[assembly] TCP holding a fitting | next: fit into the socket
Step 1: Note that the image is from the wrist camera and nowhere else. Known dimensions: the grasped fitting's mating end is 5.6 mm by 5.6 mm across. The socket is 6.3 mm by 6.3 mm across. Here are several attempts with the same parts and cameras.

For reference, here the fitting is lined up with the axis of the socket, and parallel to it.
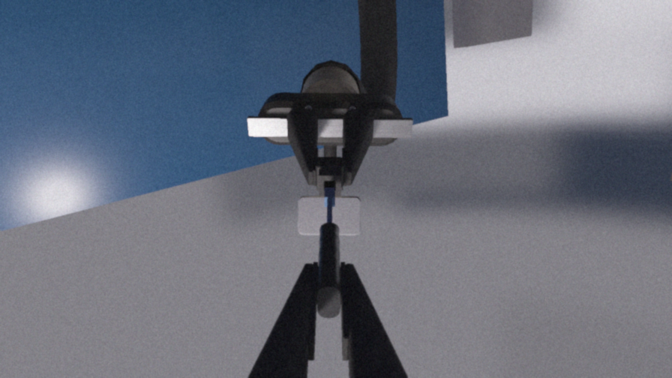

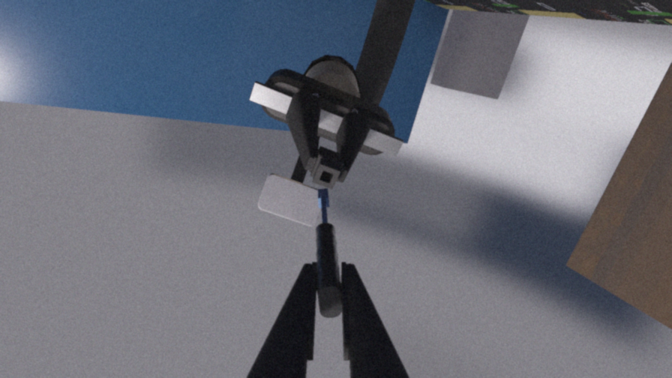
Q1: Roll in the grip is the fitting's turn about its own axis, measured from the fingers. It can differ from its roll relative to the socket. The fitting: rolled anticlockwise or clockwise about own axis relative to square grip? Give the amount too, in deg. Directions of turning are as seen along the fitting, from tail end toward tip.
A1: 4 degrees anticlockwise
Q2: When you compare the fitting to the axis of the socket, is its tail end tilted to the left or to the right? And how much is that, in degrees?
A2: 3 degrees right
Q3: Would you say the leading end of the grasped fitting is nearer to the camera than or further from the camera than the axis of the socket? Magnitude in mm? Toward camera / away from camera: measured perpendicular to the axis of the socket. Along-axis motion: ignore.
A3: 0.0 mm
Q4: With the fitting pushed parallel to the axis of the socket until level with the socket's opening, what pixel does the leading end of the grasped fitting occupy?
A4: [324, 177]
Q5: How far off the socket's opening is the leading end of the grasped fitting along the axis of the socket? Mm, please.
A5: 19.1 mm

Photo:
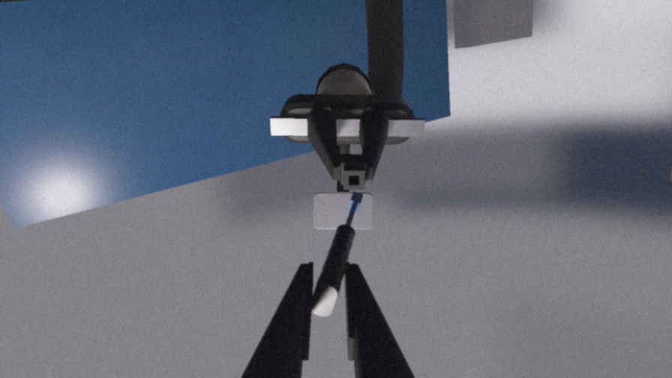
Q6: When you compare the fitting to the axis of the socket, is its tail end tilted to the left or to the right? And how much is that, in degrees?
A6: 11 degrees left
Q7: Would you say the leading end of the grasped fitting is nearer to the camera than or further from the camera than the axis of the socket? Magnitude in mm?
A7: 3.5 mm nearer
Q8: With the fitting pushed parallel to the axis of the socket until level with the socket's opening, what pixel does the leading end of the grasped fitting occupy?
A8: [354, 175]
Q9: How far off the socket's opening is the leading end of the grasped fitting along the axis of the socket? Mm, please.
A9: 27.5 mm

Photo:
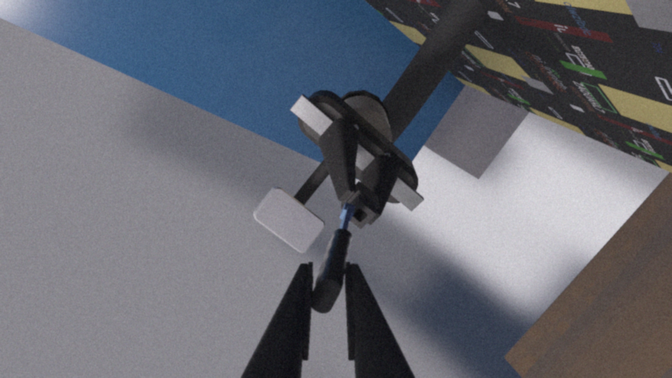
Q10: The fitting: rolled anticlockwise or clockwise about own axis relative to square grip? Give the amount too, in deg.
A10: 23 degrees clockwise
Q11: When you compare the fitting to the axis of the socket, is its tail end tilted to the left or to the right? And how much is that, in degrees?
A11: 4 degrees left
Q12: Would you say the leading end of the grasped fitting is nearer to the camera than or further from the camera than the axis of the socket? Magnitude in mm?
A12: 4.3 mm nearer
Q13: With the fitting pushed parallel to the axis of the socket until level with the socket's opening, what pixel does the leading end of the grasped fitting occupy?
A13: [348, 207]
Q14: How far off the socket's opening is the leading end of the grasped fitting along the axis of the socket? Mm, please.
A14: 0.5 mm

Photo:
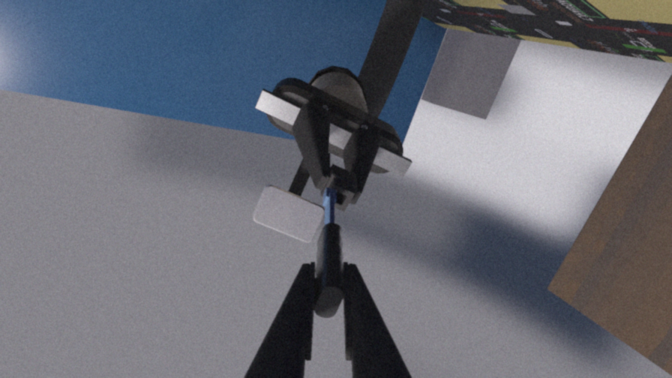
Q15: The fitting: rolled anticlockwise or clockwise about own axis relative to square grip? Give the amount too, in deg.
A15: 18 degrees clockwise
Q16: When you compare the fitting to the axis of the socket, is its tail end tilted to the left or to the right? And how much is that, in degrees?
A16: 0 degrees
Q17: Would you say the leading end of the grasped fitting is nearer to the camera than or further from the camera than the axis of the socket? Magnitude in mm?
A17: 3.8 mm nearer
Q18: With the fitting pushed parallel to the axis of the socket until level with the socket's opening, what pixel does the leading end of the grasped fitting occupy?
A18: [329, 192]
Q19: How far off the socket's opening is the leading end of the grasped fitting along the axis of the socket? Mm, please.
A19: 0.1 mm

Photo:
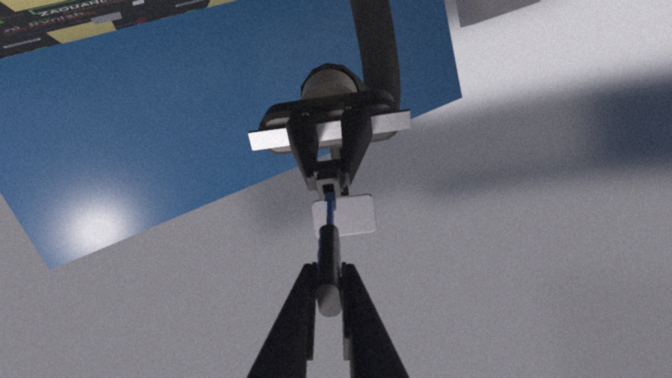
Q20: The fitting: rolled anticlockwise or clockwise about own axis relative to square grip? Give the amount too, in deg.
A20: 8 degrees anticlockwise
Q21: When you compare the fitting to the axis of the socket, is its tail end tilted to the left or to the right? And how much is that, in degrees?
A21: 0 degrees
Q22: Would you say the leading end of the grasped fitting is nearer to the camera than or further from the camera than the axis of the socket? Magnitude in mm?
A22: 0.5 mm nearer
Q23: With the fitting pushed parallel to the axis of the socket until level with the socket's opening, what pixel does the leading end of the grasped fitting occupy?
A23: [330, 188]
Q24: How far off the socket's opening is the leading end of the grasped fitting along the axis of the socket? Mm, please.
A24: 10.1 mm

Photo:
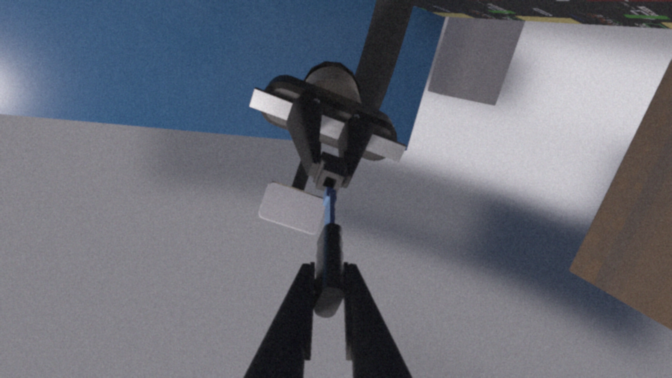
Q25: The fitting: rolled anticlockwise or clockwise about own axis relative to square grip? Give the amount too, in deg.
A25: 21 degrees clockwise
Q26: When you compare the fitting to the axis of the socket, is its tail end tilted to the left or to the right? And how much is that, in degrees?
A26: 0 degrees
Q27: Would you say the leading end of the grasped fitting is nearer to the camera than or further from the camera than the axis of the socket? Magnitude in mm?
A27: 0.2 mm nearer
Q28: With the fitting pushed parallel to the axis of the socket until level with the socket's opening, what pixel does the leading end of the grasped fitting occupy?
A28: [329, 182]
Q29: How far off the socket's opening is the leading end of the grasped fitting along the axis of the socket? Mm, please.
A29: 11.8 mm

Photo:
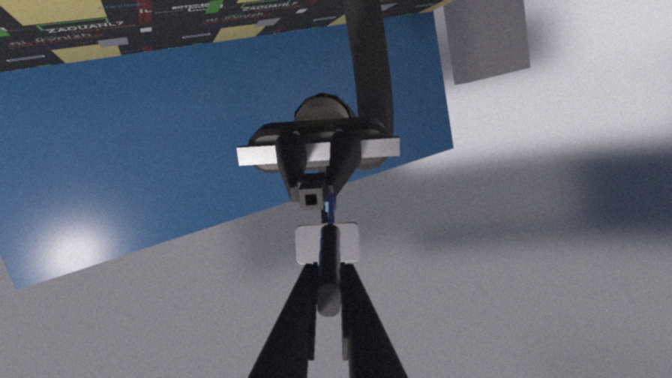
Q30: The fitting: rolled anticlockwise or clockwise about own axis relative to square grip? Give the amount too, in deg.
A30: 0 degrees
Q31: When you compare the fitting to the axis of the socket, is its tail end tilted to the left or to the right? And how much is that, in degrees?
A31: 0 degrees
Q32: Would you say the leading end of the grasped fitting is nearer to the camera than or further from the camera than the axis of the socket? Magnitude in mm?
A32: 3.2 mm nearer
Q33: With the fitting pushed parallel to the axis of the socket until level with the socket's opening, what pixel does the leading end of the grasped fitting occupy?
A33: [331, 196]
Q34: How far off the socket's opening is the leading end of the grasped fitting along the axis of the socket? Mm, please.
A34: 2.5 mm
